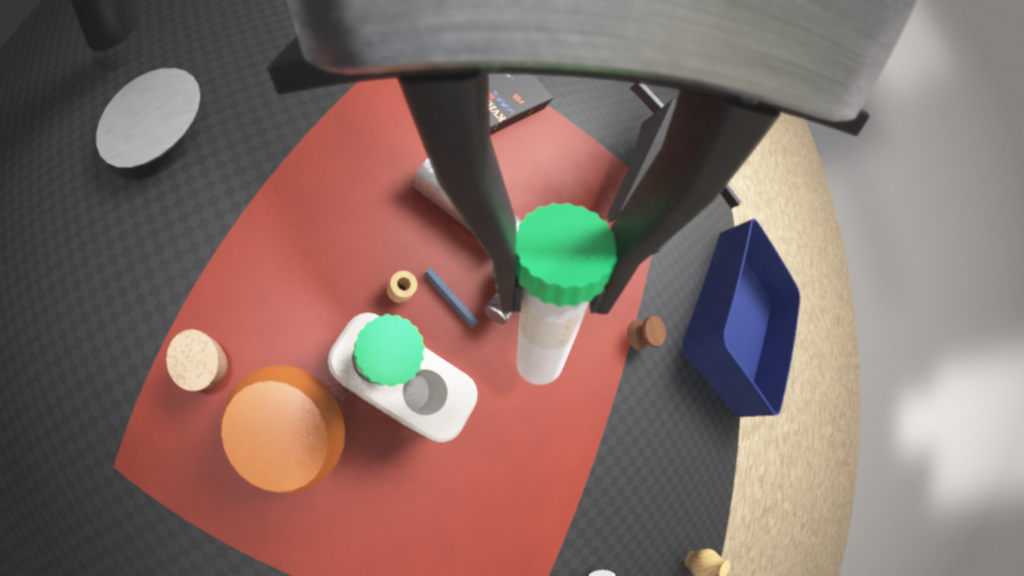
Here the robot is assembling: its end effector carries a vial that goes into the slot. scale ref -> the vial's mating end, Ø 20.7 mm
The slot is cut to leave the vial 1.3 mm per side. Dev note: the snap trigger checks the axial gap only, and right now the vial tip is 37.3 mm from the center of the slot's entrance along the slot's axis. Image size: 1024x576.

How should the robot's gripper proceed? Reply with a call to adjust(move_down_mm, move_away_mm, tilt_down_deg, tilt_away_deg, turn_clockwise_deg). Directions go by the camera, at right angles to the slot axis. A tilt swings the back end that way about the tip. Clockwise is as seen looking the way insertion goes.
adjust(9.6, -43.9, 17, 24, 0)
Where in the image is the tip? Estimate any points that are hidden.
(539, 363)
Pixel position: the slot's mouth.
(425, 392)
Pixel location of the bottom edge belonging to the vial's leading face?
(541, 382)
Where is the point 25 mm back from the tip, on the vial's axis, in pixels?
(544, 342)
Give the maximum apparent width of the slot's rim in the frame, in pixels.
47
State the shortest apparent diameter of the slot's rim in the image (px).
45
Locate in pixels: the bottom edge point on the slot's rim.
(427, 415)
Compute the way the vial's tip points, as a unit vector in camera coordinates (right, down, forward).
[-0.01, 0.50, 0.86]
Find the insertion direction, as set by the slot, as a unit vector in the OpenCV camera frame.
[-0.43, 0.25, 0.87]
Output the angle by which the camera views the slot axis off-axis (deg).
13
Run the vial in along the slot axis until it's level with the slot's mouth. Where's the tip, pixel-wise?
(504, 368)
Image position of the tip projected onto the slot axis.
(446, 393)
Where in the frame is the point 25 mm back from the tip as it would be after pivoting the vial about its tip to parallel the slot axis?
(570, 358)
